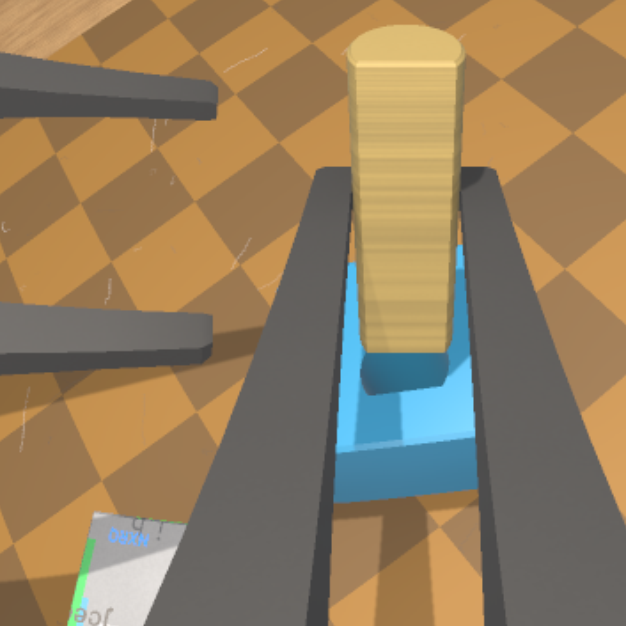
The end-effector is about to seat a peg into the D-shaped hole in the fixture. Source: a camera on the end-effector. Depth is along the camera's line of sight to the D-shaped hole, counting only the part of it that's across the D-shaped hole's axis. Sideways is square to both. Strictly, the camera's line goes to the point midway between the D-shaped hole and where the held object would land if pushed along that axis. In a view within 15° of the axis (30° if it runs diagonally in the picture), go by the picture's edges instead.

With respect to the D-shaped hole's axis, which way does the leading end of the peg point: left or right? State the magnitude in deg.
18° left

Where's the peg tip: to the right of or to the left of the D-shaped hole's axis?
Right

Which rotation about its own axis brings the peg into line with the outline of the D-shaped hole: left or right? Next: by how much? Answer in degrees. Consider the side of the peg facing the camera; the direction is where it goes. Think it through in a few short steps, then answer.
Across its leading end, its midline runs from (363, 335) to (448, 335)
Matched to the D-shaped hole, that would run from (363, 335) to (448, 335)
So it's rolled about 0°
Answer: 0°

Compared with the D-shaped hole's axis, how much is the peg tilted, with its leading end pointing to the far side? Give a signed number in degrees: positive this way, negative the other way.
-9
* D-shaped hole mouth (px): (404, 367)
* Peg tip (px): (406, 335)
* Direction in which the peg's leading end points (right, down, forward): [0.00, 0.80, 0.60]
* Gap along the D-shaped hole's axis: 7.8 mm
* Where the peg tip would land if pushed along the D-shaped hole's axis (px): (415, 353)
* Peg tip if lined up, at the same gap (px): (394, 349)
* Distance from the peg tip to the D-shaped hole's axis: 3.5 mm
